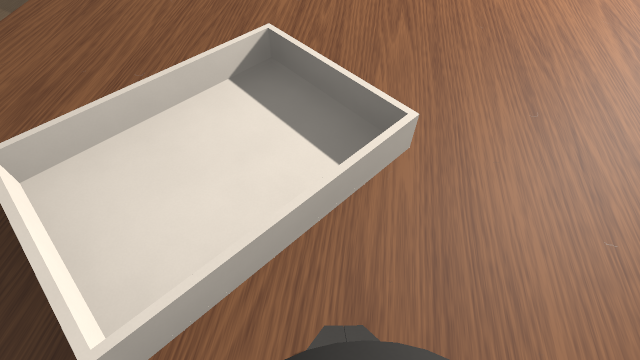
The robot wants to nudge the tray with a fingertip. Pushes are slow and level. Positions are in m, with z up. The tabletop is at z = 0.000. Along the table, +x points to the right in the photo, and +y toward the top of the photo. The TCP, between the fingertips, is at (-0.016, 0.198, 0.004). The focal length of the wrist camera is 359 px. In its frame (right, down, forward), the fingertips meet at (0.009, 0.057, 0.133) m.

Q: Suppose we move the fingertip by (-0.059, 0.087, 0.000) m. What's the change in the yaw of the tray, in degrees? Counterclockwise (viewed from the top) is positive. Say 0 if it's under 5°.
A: 0

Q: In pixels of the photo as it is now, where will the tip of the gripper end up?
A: (223, 158)

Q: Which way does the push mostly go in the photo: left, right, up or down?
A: up

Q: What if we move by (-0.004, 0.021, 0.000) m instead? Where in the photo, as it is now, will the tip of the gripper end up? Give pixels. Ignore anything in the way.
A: (330, 280)

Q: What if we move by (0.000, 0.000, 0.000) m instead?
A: (342, 333)
